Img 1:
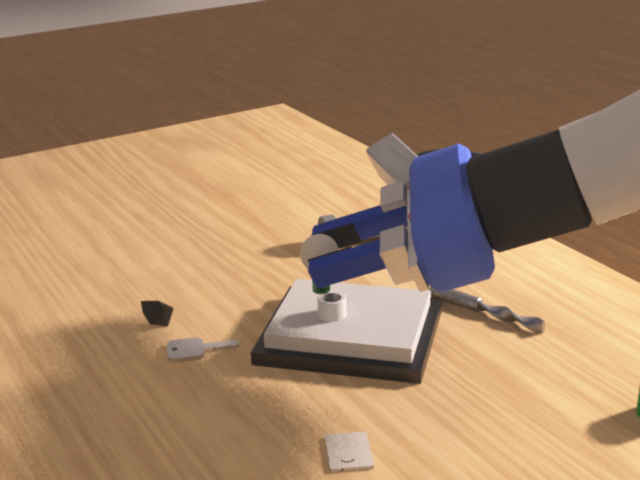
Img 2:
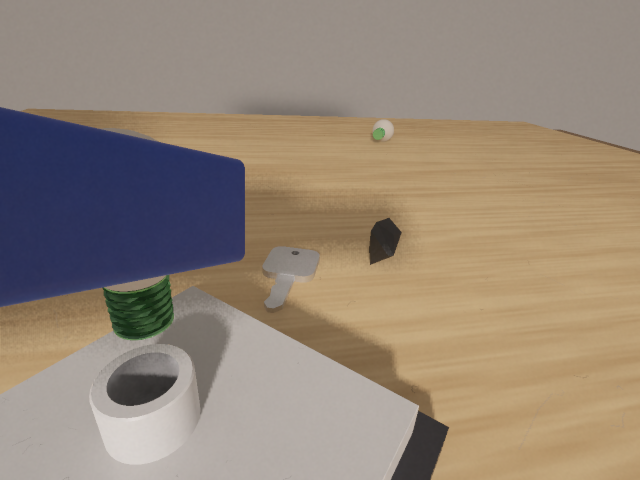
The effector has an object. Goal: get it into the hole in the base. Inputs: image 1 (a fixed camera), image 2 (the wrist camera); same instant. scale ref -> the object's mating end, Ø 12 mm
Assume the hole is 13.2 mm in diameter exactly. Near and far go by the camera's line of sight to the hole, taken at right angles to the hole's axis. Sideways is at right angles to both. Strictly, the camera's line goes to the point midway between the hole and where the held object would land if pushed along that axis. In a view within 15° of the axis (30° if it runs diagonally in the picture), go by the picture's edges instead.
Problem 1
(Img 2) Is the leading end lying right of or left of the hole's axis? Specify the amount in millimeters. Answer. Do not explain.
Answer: 2.2 mm right
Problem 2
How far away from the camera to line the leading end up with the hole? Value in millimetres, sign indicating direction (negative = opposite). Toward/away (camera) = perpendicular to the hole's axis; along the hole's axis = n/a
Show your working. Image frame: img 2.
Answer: Img 2: leading end at (144, 322), hole at (144, 377)
Img 1: leading end at (321, 290), hole at (331, 297)
Let g be the gap along the axis, d the offset away from img 2's camera, and s the offset to the right in img 2
s ≈ 2.2 mm
In img 2 it looks 10.5 mm out along the axis: 0.71 g + 0.7 d - 0.01 s = 10.5
In img 1 it looks 4.7 mm out along the axis: 0.88 g - 0.36 d + 0.3 s = 4.7
Solving: g = 7.6 mm, d = 7.3 mm
So: -7.3
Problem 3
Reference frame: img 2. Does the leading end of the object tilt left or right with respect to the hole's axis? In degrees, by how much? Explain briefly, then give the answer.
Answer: Leading end at (144, 322)
30 mm back along its center line: (118, 185)
If it were straight, that would be at (115, 186)
The difference has a component of 2.9 px right
At about 6.6 px/mm, that's 2.9 / 6.6 = 0.4 mm
Its rear end leans asin(0.4 / 30) = 1° that way, so its leading end points left
So: 1° left
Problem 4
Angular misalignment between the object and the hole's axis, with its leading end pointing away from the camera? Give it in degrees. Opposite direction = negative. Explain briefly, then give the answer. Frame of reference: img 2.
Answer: If it were straight, the object would be seen about 52° from end-on
It's seen about 53° from end-on
Its rear end leans 53 - 52 = 1° away from the camera, so its leading end points towards the camera
So: -1
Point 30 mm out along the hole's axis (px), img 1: (330, 256)
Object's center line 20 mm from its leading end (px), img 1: (320, 263)
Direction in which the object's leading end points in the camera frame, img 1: [0.05, 0.91, 0.42]
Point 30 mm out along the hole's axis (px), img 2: (113, 246)
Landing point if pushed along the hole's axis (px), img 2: (150, 349)
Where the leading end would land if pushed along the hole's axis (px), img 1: (321, 300)
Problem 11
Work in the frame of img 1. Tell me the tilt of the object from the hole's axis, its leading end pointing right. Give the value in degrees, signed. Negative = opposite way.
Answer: 1
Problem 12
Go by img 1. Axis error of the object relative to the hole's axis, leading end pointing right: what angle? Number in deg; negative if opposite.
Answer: 1
